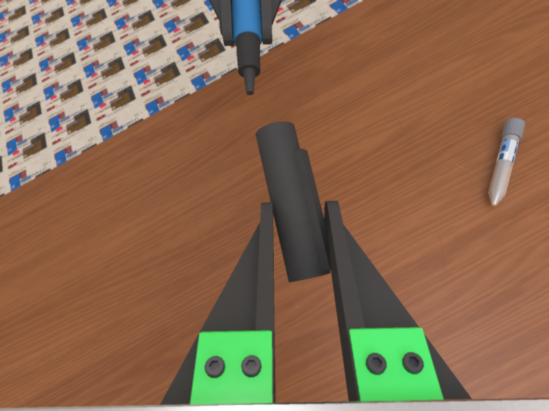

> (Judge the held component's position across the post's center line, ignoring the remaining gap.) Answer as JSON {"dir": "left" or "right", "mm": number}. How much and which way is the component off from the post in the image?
{"dir": "right", "mm": 8}
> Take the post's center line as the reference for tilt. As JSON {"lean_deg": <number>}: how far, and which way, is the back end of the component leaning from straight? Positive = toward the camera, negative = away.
{"lean_deg": -5}
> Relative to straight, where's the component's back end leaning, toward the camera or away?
It's leaning away from the camera.
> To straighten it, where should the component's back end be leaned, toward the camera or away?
It should be leaned toward the camera.
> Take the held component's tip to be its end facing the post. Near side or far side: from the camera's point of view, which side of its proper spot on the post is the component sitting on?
Near side
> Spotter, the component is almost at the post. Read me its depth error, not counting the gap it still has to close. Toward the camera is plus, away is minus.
+5 mm
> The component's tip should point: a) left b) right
b
